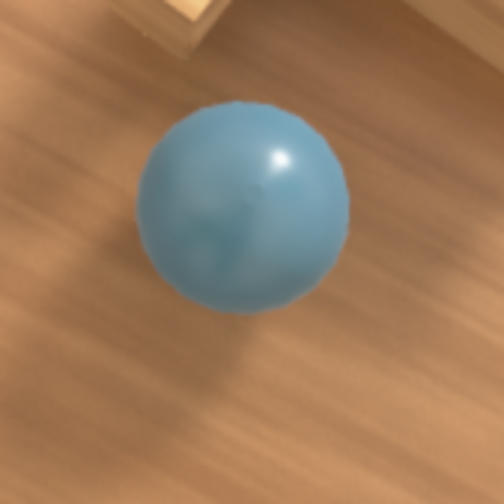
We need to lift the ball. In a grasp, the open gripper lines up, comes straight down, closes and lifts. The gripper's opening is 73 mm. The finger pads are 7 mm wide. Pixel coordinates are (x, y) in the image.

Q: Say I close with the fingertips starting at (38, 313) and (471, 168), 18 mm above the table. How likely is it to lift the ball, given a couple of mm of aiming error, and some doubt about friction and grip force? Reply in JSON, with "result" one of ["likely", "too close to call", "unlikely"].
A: {"result": "likely"}
